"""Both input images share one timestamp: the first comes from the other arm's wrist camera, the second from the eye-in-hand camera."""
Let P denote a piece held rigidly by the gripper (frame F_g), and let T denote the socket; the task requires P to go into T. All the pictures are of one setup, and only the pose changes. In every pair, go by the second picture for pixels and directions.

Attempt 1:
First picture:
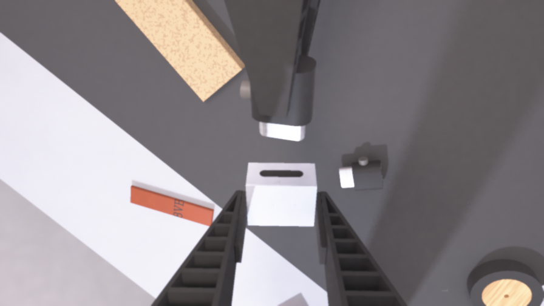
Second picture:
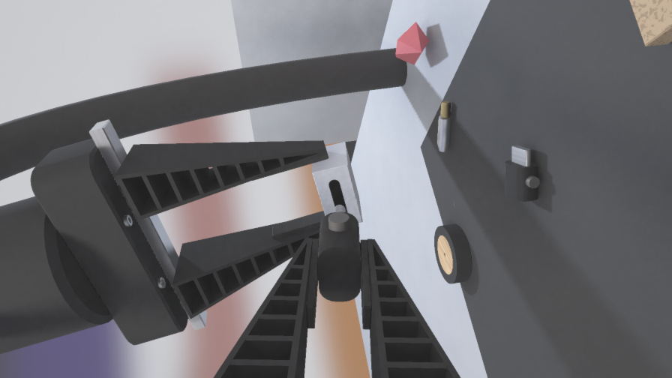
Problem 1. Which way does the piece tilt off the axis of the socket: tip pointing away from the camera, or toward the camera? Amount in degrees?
0 degrees

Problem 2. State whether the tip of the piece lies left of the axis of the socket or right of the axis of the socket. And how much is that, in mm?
0.0 mm

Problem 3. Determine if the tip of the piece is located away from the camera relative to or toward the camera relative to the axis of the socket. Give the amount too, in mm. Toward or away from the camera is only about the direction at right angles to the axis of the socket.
0.1 mm away

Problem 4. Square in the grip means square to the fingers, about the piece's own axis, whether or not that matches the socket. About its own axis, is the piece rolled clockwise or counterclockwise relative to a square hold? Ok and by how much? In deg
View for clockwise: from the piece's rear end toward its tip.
2 degrees counterclockwise

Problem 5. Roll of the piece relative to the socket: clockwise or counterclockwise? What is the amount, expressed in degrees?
12 degrees clockwise

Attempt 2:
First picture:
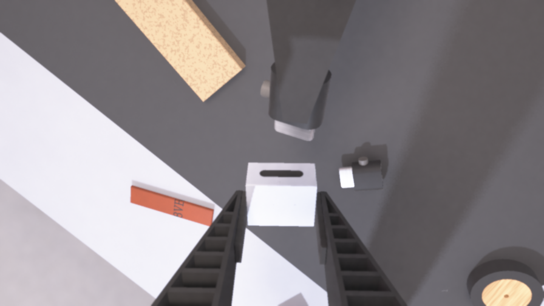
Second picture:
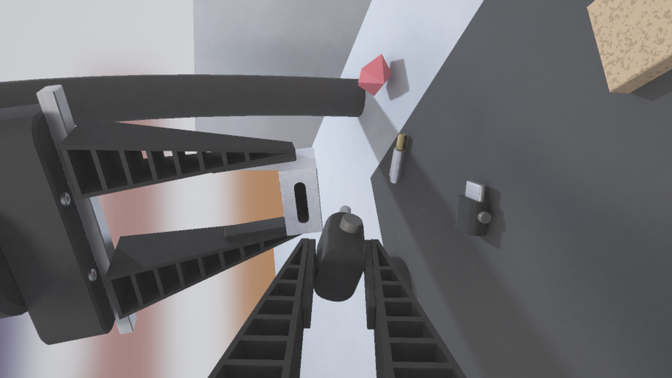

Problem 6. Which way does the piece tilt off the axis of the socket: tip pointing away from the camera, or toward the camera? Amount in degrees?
3 degrees toward

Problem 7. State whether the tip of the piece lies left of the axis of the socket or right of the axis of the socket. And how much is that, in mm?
14.1 mm right

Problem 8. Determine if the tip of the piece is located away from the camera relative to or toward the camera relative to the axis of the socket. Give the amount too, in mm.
5.7 mm away

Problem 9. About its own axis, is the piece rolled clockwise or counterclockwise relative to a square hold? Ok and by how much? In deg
17 degrees clockwise

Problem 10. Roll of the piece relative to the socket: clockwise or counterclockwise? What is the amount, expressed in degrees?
22 degrees clockwise

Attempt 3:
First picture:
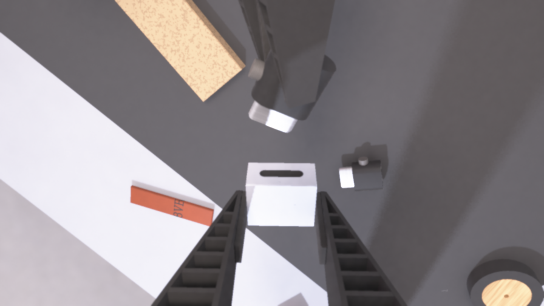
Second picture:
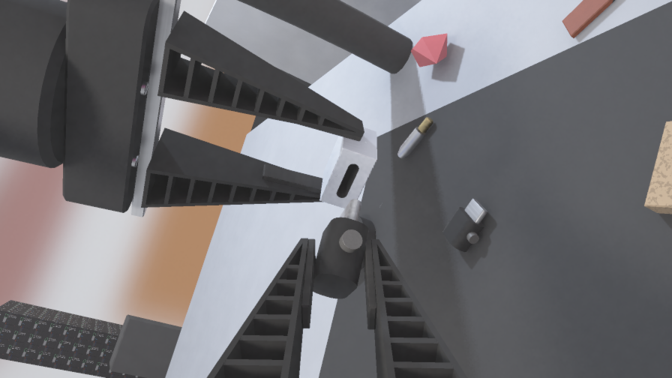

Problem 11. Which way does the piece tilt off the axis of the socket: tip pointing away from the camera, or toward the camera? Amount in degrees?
23 degrees toward

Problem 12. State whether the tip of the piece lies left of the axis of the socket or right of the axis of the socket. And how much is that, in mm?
1.8 mm right

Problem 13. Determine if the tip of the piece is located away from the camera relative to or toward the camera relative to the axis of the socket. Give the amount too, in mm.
4.5 mm toward

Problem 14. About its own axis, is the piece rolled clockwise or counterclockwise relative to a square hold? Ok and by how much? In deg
17 degrees clockwise

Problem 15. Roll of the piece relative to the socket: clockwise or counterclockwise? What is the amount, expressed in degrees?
0 degrees

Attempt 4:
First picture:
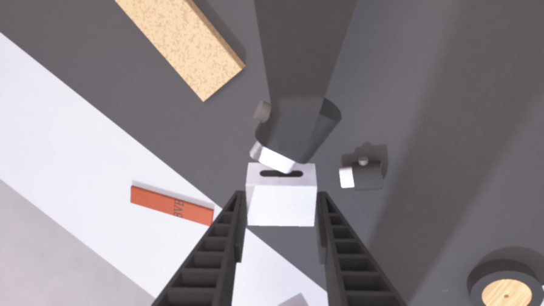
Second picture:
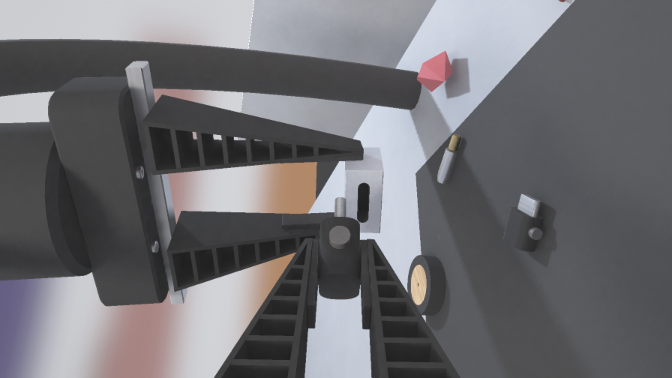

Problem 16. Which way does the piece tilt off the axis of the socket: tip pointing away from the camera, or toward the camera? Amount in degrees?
29 degrees toward

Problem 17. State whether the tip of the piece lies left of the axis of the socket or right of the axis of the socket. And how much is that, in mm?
9.1 mm left

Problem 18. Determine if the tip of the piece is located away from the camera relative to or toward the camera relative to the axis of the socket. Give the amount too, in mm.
5.0 mm toward

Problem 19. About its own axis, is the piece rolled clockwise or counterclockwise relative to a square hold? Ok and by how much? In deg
0 degrees

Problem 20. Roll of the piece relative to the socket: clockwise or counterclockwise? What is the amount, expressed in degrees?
0 degrees

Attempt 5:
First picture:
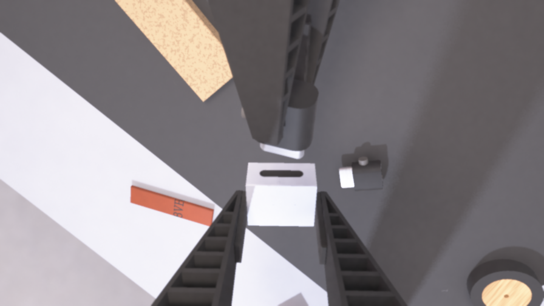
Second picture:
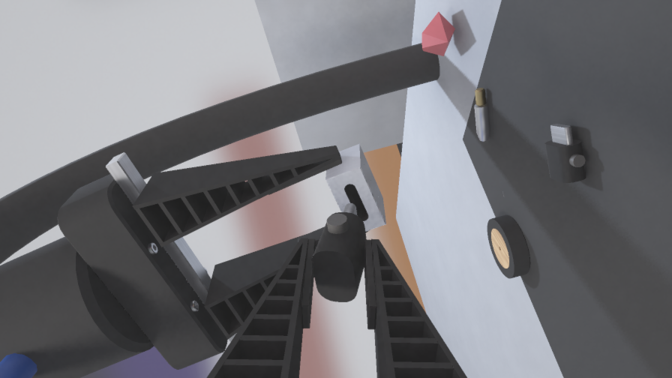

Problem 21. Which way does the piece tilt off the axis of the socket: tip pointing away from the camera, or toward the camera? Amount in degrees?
6 degrees toward

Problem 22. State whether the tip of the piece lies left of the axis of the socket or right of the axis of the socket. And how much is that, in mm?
1.6 mm left

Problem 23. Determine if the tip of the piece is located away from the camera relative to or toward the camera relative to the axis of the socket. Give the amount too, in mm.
0.7 mm away

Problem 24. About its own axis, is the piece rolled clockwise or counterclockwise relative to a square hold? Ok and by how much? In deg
8 degrees counterclockwise

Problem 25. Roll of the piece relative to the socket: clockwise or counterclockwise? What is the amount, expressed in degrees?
16 degrees clockwise
